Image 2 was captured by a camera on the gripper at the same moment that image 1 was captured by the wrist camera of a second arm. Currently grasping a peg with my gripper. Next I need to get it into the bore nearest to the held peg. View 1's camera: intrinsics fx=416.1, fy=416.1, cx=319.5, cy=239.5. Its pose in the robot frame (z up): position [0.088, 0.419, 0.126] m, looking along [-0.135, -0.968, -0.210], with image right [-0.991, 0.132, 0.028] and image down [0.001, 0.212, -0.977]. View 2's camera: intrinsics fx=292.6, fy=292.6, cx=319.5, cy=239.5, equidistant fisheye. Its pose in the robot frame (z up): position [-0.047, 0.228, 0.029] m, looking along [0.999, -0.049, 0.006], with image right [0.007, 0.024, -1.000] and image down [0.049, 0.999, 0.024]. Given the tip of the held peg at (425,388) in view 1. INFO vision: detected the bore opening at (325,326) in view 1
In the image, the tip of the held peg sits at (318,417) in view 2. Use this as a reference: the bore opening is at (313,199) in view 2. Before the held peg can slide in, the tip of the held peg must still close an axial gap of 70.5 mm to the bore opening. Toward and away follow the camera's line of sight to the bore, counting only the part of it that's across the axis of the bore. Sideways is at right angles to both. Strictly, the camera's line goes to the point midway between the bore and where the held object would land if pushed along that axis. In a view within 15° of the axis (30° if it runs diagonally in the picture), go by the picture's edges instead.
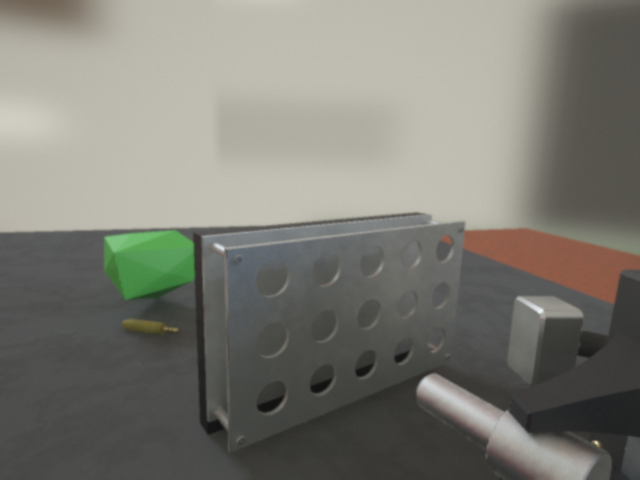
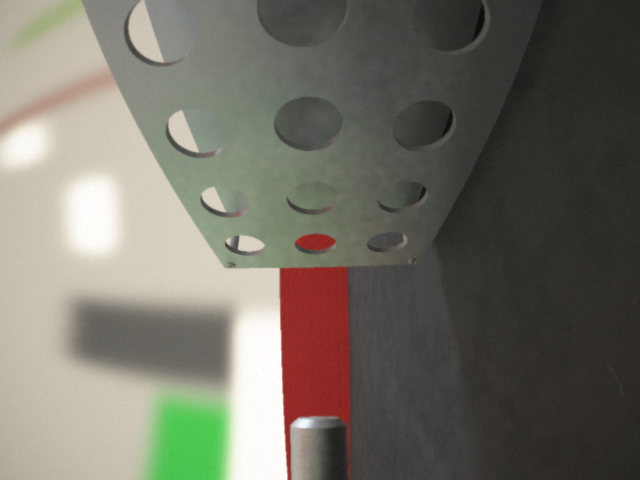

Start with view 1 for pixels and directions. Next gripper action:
It's lined up and straight, so guide it straight in.
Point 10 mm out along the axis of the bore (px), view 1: (336,333)
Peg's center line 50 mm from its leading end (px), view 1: (547,463)
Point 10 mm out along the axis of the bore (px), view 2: (313,222)
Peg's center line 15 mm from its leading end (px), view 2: (319,470)
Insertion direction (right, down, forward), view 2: [-0.02, -0.86, 0.51]
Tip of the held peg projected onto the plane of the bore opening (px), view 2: (315,199)
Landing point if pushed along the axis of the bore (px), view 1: (325,327)
